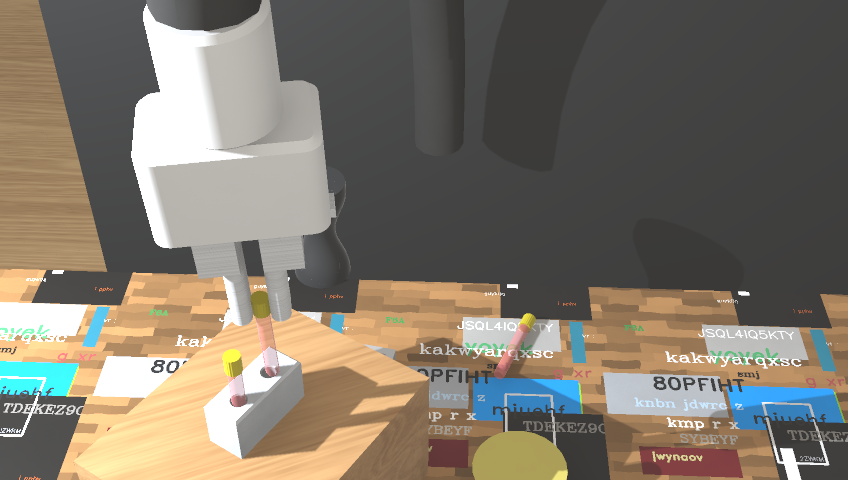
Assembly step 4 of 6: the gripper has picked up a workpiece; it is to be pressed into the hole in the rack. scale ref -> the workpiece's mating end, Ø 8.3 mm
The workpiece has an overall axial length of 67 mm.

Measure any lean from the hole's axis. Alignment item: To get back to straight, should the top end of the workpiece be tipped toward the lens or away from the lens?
The top end should be tipped 5° away from the lens.

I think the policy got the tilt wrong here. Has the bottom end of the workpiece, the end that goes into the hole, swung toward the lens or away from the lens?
away

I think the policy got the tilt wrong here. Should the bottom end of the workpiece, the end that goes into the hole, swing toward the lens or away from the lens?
toward

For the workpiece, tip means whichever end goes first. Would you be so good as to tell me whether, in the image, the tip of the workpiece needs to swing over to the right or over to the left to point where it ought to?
It needs to swing 2° over to the left.

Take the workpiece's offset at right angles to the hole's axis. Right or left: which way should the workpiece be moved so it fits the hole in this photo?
left

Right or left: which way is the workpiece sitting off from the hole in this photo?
right

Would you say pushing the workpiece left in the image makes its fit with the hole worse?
No
